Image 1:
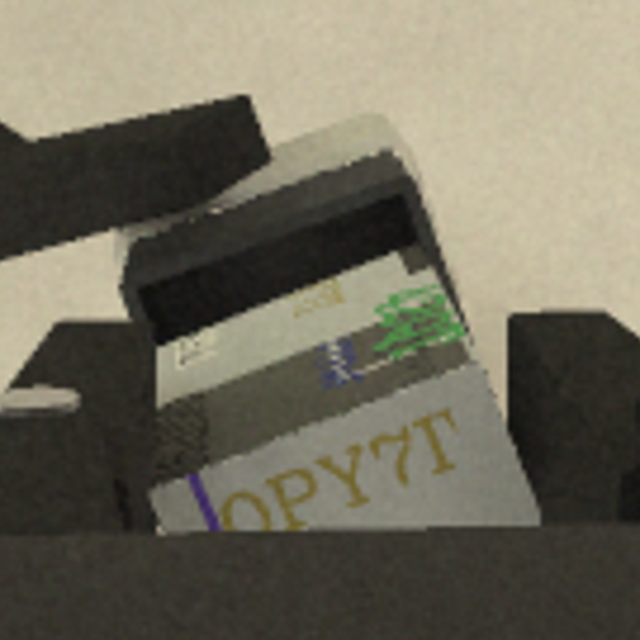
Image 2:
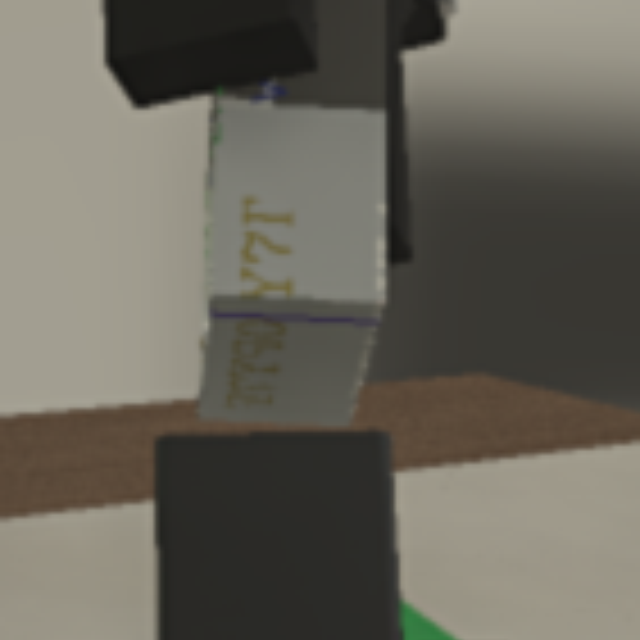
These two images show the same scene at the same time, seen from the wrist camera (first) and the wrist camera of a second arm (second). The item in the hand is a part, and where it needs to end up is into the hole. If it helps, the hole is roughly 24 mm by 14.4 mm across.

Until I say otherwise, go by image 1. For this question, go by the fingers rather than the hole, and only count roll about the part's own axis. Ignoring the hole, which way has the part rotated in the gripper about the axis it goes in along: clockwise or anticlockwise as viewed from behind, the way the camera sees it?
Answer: anticlockwise

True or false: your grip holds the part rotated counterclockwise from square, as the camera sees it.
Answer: True

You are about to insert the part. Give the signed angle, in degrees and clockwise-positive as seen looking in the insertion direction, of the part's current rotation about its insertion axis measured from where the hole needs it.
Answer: -2.1°

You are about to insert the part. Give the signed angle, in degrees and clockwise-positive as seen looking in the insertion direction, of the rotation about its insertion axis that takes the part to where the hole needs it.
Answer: +2.1°

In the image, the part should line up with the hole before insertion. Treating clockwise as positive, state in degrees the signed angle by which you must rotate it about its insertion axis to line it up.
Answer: +2.1°

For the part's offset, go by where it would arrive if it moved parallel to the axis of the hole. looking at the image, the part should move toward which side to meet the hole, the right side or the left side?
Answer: the left side

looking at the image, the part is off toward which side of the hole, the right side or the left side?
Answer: the right side

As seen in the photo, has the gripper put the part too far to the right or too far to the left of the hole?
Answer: It has put it too far to the right.

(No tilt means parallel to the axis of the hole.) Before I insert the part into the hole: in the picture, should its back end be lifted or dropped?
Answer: Lifted

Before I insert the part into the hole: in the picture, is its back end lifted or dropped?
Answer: Dropped

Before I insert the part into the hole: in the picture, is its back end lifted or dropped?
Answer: Dropped

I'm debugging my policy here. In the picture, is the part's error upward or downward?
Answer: Downward
